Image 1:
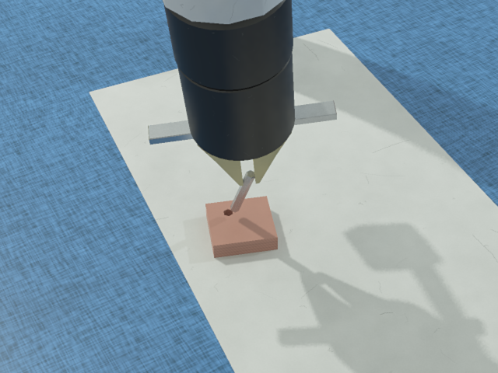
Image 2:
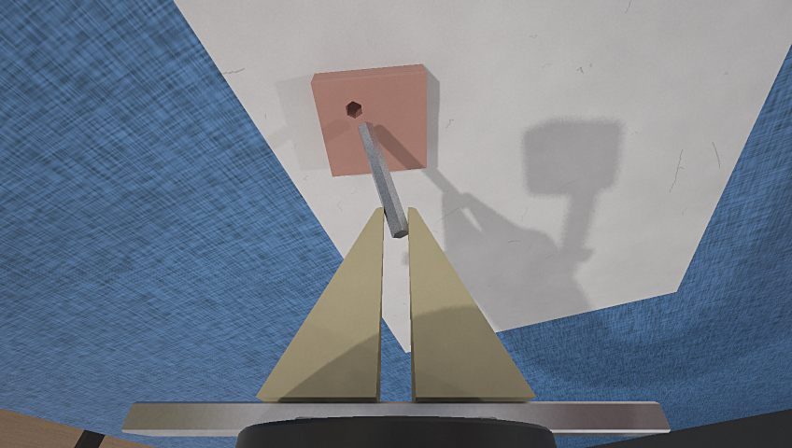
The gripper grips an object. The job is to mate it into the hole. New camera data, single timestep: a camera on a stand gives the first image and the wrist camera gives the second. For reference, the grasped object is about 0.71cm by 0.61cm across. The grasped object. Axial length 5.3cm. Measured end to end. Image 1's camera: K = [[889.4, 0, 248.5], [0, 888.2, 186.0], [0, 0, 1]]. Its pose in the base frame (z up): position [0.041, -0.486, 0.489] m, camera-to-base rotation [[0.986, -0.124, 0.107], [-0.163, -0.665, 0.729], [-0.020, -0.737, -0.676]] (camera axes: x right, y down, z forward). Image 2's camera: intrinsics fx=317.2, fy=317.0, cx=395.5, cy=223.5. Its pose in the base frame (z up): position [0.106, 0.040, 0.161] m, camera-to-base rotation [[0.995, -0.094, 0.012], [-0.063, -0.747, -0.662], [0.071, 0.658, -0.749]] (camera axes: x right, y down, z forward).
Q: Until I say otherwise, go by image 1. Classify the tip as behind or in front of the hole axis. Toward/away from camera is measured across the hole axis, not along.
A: in front
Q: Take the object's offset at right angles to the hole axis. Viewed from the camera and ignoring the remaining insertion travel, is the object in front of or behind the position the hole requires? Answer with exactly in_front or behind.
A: in_front
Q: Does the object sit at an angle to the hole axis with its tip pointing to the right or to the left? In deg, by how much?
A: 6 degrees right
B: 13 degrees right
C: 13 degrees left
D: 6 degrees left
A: C
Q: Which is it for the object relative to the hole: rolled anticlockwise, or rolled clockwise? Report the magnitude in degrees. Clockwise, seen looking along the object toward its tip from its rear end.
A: 4 degrees clockwise
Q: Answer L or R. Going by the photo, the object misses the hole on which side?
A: R
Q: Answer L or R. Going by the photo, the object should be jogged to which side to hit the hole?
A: L
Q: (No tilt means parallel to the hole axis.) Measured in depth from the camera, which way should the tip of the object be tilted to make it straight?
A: Toward the camera
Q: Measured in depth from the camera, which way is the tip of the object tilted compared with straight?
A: Away from the camera
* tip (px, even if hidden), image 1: (234, 208)
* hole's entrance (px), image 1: (228, 212)
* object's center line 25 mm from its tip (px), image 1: (242, 192)
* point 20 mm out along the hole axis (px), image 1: (227, 192)
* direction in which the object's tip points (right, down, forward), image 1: [-0.23, 0.47, 0.85]
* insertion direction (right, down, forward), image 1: [0.02, 0.74, 0.68]
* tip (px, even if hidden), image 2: (365, 127)
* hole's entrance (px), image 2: (354, 110)
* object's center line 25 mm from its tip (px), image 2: (380, 172)
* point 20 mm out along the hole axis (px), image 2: (352, 130)
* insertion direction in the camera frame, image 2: [-0.07, -0.66, 0.75]
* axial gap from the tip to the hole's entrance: 7.5 mm
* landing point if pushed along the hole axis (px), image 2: (365, 119)
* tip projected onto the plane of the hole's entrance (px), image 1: (234, 215)
